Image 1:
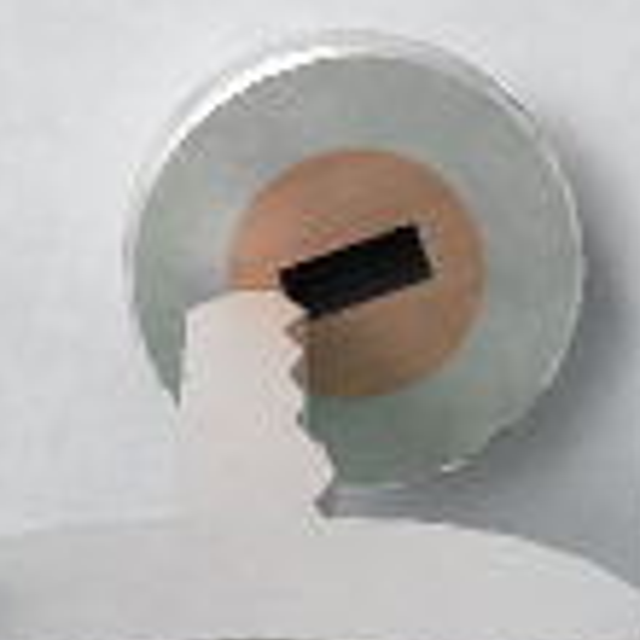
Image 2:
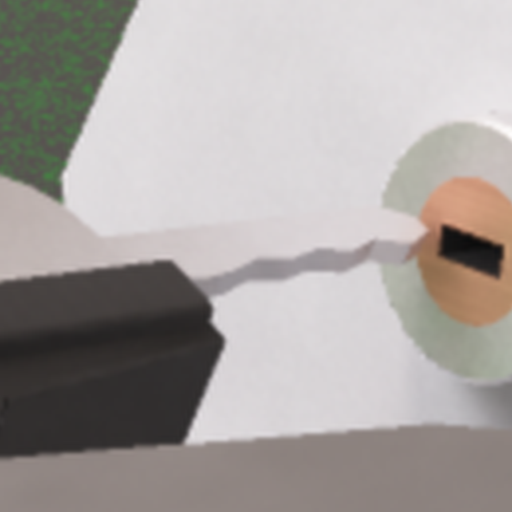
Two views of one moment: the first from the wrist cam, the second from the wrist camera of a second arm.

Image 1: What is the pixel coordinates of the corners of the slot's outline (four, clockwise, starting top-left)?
[276, 270], [414, 221], [434, 277], [297, 326]
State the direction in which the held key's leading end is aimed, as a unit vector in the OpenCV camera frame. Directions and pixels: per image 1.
[0.00, -0.22, 0.98]
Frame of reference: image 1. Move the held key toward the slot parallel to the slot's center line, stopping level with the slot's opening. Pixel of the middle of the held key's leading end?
[254, 308]
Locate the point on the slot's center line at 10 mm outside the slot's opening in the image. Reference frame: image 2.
[387, 265]
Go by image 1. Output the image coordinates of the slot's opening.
[355, 274]
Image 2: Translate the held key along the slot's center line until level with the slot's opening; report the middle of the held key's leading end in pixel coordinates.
[426, 233]
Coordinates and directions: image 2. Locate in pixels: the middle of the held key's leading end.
[416, 234]
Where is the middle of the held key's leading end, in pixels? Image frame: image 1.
[256, 315]
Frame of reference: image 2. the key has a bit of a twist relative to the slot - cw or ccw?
cw
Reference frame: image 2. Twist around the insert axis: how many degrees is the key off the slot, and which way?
19.4°, clockwise
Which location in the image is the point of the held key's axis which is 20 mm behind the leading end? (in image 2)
[231, 259]
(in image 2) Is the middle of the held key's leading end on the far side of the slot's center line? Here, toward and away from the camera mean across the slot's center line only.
yes
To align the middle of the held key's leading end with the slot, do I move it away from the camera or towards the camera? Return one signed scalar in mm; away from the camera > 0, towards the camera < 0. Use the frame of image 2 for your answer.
-4.6
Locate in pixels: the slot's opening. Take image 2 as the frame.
[471, 251]
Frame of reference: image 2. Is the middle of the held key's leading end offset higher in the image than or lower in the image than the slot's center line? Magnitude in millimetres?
higher, 2.0 mm
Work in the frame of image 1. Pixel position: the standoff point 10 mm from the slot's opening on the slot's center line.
[374, 331]
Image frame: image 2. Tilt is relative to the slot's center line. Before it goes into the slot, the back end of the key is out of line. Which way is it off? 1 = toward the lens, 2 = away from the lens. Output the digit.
2
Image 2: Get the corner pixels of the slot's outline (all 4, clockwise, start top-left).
[442, 222], [505, 245], [500, 280], [438, 256]
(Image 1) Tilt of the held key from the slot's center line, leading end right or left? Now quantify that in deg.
right, 3.0 deg
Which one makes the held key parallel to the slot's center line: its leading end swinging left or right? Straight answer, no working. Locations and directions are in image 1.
left
